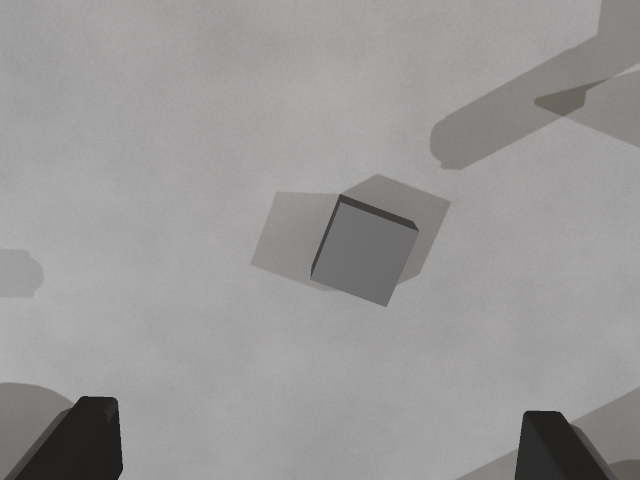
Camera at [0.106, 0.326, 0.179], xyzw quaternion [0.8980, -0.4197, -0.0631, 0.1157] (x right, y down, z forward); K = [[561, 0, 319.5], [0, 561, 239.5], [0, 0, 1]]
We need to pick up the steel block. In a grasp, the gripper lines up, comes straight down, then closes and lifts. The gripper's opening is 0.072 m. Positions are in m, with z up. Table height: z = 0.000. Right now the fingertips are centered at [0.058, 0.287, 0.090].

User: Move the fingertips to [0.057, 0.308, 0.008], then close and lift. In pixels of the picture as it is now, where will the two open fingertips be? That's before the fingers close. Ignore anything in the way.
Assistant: [158, 244] and [385, 250]

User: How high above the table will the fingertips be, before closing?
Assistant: 0.008 m

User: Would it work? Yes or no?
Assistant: No

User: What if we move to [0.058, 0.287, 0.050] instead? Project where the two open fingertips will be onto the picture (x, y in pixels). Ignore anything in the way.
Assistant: [178, 340] and [466, 349]

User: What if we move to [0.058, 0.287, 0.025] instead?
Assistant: [200, 303] and [446, 311]

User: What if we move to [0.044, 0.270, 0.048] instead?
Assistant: [202, 411] and [476, 420]

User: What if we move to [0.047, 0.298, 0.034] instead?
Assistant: [139, 318] and [396, 325]

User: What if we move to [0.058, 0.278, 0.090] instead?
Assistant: [166, 462] and [557, 475]
